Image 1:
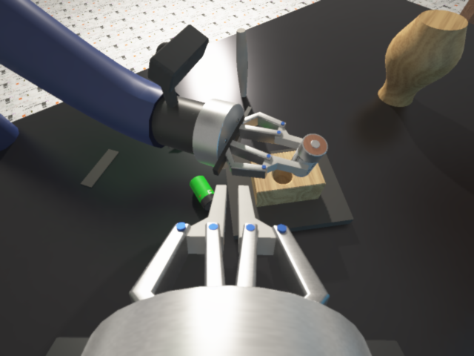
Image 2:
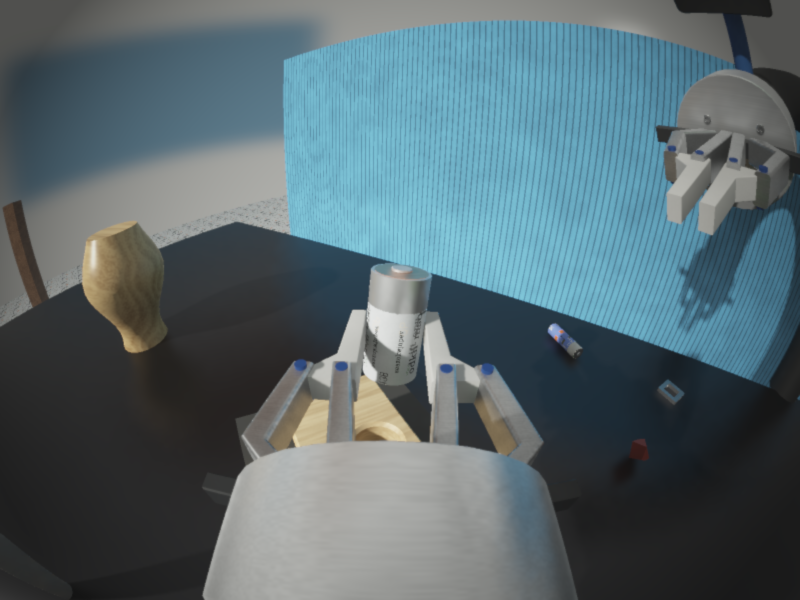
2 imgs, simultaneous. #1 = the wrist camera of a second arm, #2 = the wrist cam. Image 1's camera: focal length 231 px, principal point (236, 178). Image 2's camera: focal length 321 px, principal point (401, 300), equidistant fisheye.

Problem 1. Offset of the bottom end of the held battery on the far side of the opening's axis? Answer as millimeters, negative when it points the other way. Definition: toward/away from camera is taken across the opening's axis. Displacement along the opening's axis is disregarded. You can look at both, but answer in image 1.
-7.3

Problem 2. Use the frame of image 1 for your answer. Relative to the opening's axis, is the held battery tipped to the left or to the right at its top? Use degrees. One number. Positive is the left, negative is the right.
-9

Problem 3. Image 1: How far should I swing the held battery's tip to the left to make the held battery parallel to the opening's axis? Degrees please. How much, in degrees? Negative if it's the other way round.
-9

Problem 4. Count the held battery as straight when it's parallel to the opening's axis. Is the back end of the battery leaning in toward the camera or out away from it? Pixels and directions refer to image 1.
toward

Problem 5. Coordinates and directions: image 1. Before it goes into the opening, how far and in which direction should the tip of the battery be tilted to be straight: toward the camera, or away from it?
6° toward the camera

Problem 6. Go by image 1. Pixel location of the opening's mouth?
(282, 175)

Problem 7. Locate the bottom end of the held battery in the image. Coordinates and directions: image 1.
(299, 167)

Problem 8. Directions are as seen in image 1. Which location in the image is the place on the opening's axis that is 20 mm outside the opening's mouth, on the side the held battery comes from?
(284, 166)

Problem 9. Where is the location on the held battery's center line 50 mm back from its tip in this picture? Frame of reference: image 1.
(315, 144)

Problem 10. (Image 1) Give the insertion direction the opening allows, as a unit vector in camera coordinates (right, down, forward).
[0.05, 0.54, 0.84]

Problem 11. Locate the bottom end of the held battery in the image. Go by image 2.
(389, 370)

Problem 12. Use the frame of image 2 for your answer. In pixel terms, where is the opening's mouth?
(377, 443)

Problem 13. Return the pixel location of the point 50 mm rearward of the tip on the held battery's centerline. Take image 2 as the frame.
(401, 270)

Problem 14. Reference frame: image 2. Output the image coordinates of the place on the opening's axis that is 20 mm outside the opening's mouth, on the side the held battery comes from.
(376, 419)

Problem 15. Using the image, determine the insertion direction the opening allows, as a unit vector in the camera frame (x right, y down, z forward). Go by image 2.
[-0.03, 0.87, 0.49]

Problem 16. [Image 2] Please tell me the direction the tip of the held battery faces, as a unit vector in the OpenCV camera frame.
[-0.12, 0.93, 0.34]

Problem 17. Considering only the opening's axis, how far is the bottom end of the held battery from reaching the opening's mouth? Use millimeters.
35.5 mm

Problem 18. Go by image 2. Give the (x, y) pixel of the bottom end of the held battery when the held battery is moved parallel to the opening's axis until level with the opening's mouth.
(389, 417)

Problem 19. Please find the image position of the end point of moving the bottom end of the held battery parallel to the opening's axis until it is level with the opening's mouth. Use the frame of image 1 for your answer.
(294, 182)
